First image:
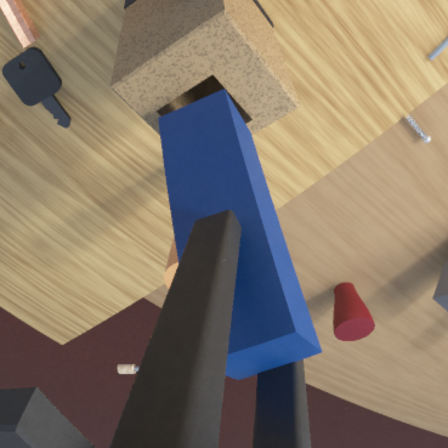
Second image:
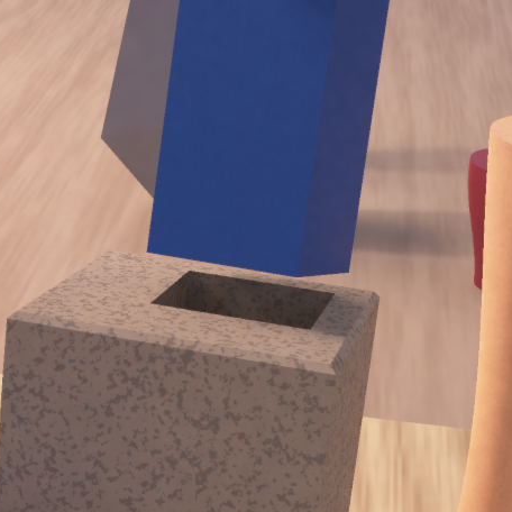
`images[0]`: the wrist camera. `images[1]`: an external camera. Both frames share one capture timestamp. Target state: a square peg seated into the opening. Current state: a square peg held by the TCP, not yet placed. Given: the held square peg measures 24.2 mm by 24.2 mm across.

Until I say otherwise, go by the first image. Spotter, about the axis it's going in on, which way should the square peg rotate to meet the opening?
Counterclockwise

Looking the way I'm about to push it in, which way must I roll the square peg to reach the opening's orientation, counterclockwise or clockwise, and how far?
Counterclockwise, 11°.

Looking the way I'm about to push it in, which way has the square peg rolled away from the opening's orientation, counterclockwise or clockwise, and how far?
Clockwise, 11°.

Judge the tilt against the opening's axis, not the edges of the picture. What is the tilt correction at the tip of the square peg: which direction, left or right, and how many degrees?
Right, 5°

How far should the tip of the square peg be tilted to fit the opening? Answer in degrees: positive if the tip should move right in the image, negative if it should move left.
+5°

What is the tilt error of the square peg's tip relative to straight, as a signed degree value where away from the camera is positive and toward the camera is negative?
-7°

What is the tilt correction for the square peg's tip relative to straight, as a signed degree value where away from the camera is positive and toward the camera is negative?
+7°

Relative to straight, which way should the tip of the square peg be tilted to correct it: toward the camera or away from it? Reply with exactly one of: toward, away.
away
